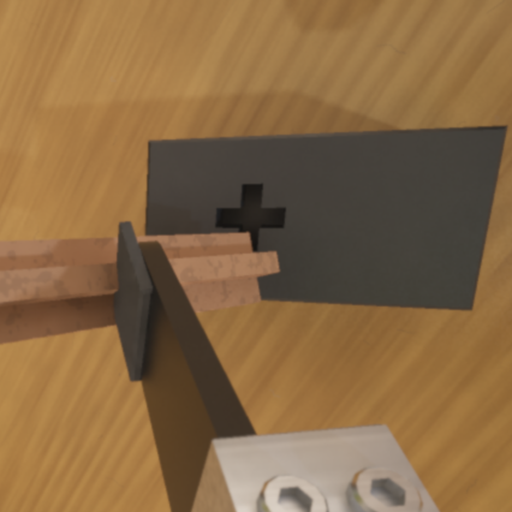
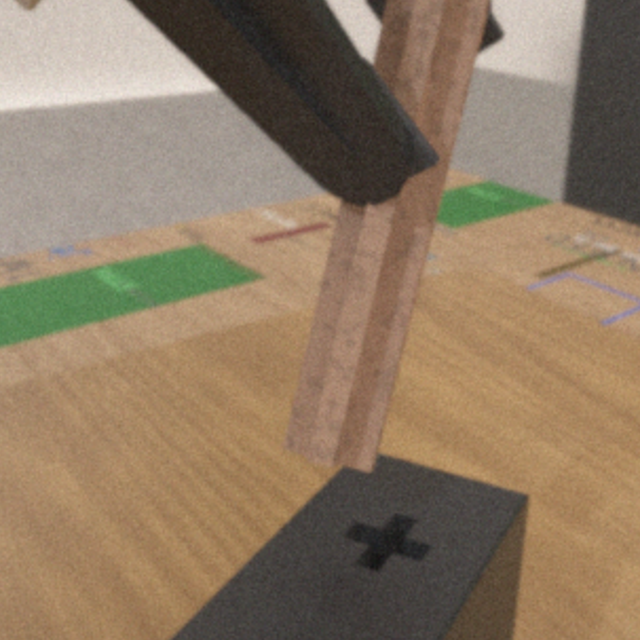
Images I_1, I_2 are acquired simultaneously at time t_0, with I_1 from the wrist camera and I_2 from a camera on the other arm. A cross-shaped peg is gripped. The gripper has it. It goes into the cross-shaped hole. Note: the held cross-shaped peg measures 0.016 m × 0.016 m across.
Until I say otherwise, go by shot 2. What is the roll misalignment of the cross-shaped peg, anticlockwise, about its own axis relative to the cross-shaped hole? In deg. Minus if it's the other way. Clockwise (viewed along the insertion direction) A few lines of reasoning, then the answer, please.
Across its tip, its midline runs from (285, 448) to (371, 471)
Matched to the cross-shaped hole, that would run from (291, 447) to (367, 472)
So it's rolled about 17° anticlockwise
Answer: 17
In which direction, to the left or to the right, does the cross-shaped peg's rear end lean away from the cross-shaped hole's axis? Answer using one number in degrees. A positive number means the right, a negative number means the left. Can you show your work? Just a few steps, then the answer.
Tip at (328, 459)
50 mm back along its center line: (396, 179)
If it were straight, that would be at (305, 167)
The difference has a component of 92.5 px to the right
At about 6.45 px/mm, that's 92.5 / 6.45 = 14.3 mm
Its rear end leans asin(14.3 / 50) = 17° that way, so its tip points to the left
Answer: 17
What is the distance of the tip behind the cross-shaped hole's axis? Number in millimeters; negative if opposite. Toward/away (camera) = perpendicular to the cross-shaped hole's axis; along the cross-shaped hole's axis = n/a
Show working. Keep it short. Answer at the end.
Tip at (328, 459), cross-shaped hole at (387, 541)
Gap along the axis ≈ 15.8 mm
Pushed straight in, it lands at (334, 527)
Its miss has a component of 17.2 px away from the viewer
Scale that way ≈ 3.38 px/mm
Offset = 17.2 / 3.38 = 5.1 mm
Answer: 5.1
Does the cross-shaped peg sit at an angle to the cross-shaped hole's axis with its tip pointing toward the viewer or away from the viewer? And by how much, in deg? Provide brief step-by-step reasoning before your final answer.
If it were straight, the cross-shaped peg would be seen about 56° from end-on
It's seen about 82° from end-on
Its rear end leans 82 - 56 = 26° away from the viewer, so its tip points toward the viewer
Answer: 26 deg toward
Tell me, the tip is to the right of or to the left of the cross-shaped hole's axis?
left
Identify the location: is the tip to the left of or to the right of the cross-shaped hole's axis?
left
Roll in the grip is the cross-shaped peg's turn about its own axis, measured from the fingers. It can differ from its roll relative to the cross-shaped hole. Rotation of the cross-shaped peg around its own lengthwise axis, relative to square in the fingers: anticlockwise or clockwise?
anticlockwise
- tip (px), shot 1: (246, 269)
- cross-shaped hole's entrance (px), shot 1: (249, 218)
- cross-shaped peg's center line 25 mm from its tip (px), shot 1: (176, 276)
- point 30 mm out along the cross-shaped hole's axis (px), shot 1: (244, 223)
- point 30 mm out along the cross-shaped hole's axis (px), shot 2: (383, 403)
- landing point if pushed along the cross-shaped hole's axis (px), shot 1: (249, 262)
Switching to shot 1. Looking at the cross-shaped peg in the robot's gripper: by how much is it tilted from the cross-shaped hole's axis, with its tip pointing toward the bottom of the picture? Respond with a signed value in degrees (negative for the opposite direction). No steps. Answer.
1
